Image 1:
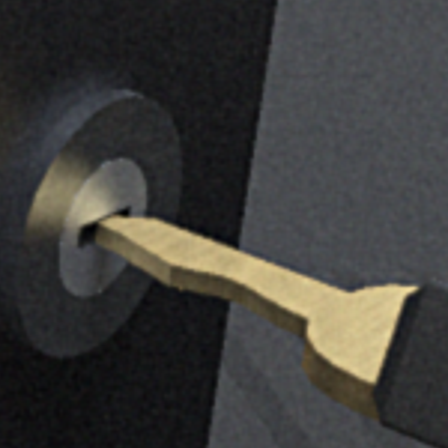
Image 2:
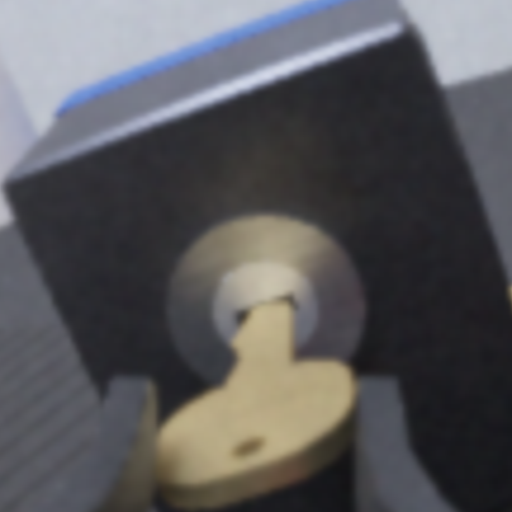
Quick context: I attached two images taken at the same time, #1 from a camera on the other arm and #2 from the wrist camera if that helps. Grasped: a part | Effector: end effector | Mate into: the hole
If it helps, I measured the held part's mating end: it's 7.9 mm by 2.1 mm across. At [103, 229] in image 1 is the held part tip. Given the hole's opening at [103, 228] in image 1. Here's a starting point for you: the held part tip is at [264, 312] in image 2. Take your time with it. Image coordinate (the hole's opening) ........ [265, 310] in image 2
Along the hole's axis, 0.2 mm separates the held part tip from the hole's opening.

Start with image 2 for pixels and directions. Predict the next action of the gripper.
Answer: It's lined up and straight, so guide it straight in.
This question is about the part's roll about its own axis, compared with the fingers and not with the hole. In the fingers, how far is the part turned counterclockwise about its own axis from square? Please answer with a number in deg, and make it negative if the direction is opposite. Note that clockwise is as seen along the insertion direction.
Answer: 21
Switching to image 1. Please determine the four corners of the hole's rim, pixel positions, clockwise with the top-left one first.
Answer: [78, 226], [130, 205], [127, 229], [75, 251]
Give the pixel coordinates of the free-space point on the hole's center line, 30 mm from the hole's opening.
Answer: [378, 335]
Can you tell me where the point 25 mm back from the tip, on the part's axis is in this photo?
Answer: [329, 317]
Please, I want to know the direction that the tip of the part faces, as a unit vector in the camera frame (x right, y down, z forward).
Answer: [-0.81, -0.29, 0.51]
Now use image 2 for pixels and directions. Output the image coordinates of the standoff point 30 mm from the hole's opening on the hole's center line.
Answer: [258, 404]
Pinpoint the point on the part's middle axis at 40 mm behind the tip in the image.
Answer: [254, 445]
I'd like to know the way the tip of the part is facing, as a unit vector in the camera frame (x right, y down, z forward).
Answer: [0.00, -0.44, 0.90]
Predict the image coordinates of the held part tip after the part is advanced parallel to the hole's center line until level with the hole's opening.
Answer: [264, 311]
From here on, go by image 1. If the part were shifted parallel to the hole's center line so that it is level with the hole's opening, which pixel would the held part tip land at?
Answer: [102, 229]
